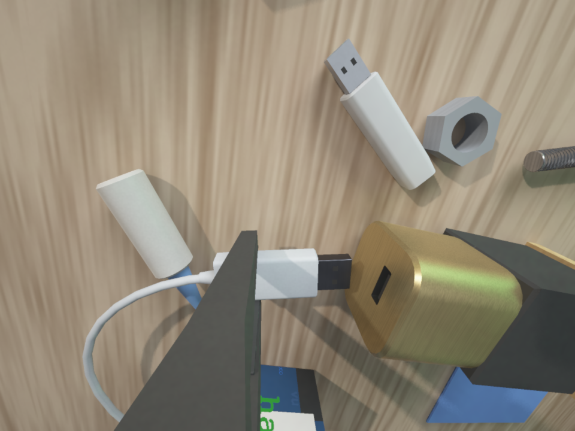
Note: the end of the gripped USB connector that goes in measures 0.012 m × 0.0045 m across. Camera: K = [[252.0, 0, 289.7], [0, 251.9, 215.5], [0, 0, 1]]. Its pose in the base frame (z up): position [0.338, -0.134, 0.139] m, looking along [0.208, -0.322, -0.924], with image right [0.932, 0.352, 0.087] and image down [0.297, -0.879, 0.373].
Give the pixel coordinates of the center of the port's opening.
(380, 285)
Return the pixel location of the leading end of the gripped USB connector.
(349, 271)
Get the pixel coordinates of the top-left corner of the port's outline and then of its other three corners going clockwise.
(384, 264), (391, 273), (376, 305), (370, 295)
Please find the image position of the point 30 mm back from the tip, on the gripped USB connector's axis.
(264, 274)
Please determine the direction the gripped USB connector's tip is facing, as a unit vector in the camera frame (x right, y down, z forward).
[1.00, -0.03, 0.06]
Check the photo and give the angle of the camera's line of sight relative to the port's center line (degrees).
59 deg
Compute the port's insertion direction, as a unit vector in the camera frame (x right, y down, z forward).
[0.97, 0.20, 0.17]
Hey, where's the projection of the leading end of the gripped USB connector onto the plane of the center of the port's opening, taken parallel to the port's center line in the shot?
(369, 274)
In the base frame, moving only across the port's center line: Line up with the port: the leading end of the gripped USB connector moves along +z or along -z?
+z
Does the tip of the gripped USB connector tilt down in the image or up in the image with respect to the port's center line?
Up
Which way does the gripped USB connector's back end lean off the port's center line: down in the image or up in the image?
Down
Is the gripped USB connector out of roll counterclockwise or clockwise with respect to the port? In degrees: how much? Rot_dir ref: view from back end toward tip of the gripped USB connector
Counterclockwise, 2 deg
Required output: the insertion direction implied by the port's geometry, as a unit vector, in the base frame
[0.99, 0.11, 0.00]
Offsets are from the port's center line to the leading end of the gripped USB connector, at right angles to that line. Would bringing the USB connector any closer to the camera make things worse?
No
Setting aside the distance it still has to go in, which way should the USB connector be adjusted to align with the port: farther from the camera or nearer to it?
Nearer
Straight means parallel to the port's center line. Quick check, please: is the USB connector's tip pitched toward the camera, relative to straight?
Yes
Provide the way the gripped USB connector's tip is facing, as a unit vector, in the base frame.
[0.93, 0.36, 0.02]
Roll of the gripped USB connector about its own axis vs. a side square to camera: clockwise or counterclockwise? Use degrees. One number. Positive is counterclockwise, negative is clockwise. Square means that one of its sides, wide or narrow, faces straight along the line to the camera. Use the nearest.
-32
